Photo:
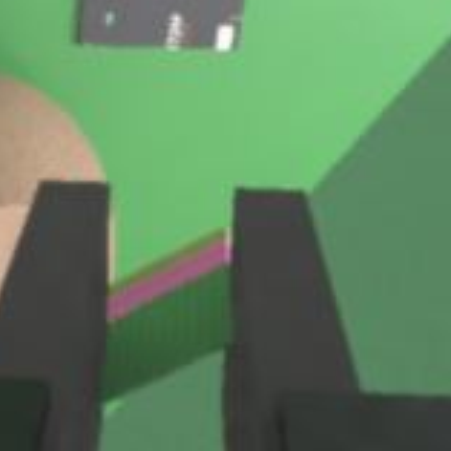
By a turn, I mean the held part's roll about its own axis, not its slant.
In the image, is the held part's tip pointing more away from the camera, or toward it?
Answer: Away
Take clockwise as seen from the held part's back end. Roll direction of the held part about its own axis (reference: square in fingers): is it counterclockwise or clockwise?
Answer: Counterclockwise
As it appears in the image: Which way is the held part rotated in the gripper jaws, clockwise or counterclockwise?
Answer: Counterclockwise
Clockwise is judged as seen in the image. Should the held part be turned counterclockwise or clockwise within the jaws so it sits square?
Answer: Clockwise
